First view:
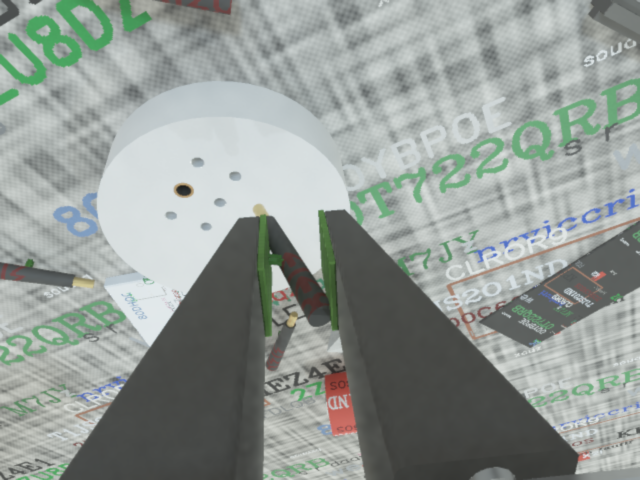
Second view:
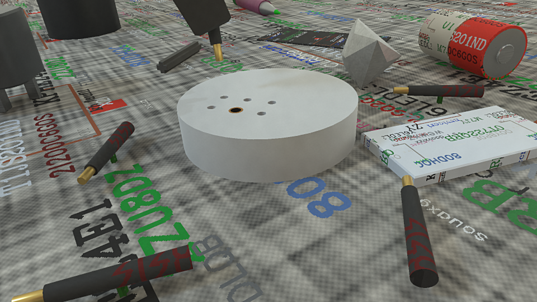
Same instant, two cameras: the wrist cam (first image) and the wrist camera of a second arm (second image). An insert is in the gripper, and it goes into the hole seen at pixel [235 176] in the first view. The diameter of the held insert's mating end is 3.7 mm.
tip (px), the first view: [258, 208]
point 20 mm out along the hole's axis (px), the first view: [233, 220]
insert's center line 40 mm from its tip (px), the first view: [312, 300]
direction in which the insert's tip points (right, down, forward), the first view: [-0.41, -0.60, 0.69]
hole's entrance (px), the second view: [224, 97]
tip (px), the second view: [219, 60]
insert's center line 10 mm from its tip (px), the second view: [215, 39]
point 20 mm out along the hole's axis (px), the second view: [219, 55]
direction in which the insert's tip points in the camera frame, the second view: [0.18, 0.96, 0.21]
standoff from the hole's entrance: 16 mm
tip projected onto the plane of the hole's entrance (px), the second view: [223, 91]
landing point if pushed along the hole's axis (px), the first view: [257, 175]

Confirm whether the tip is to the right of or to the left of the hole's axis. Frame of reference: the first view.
right

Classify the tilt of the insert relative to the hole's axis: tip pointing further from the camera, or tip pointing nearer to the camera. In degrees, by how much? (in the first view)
further, 7 deg

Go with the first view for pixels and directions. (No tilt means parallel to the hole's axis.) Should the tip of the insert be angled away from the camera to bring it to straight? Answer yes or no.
no

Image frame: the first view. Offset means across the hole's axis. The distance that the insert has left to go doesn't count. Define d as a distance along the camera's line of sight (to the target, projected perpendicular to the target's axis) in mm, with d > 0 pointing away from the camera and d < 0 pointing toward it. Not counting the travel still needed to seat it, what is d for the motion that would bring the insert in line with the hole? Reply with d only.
1

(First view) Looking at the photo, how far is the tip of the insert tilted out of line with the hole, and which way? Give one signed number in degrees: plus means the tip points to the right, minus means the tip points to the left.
-18°

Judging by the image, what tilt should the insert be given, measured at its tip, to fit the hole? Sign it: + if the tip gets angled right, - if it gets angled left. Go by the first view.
18°
